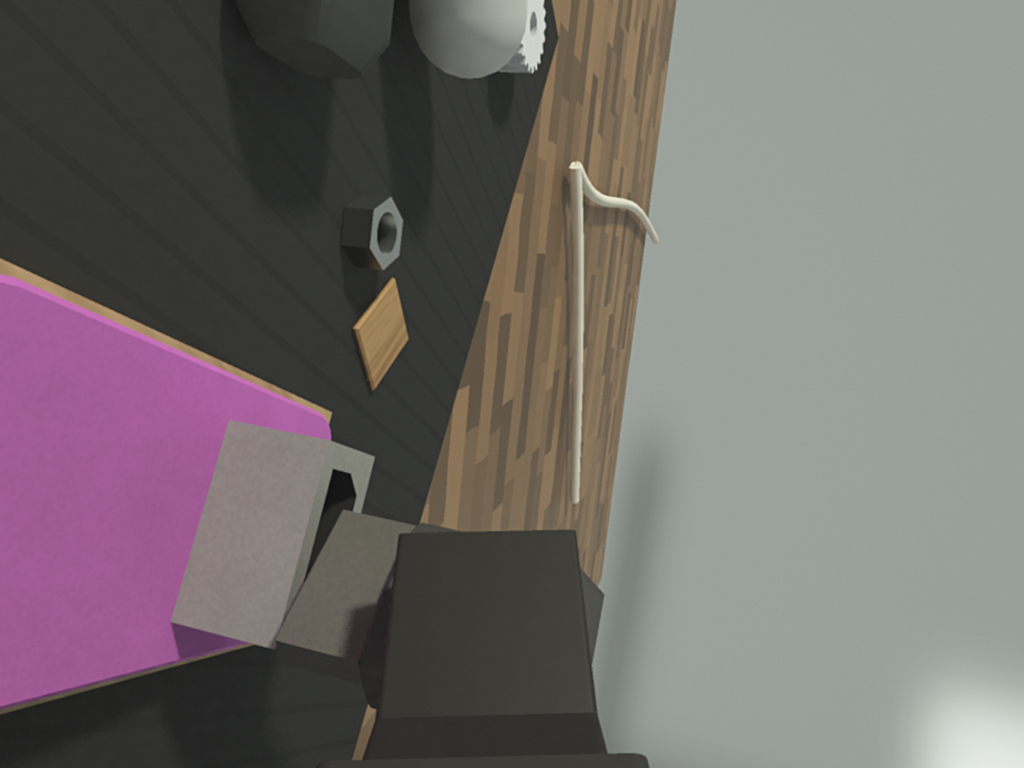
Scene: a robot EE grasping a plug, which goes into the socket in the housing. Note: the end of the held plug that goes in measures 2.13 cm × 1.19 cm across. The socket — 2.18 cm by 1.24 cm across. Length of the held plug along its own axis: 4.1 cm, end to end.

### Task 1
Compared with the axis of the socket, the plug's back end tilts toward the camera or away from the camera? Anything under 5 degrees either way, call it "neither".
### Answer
neither
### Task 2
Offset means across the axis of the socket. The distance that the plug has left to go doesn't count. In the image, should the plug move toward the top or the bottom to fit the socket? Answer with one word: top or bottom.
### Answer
top
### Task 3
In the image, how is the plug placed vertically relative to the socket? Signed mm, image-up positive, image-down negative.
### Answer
-7 mm
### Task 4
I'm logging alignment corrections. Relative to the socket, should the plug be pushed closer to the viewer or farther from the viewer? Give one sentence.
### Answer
It should be pushed farther from the viewer.
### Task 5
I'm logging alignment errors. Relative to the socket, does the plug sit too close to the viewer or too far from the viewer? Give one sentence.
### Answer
It sits too close to the viewer.
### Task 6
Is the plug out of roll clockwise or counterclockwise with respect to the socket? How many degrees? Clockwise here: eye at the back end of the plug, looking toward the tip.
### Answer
Clockwise, 34 degrees
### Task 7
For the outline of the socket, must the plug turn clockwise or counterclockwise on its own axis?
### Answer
Counterclockwise
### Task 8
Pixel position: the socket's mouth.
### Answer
(330, 542)
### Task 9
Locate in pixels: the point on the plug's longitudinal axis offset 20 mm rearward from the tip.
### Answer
(448, 623)
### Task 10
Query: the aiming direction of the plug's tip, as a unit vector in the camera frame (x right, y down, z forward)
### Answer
[-0.97, -0.17, 0.18]
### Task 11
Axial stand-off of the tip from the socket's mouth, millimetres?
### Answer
2 mm
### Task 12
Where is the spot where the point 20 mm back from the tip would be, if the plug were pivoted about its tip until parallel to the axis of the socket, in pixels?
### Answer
(448, 623)
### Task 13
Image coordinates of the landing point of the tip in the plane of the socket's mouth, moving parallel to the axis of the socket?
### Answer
(307, 588)
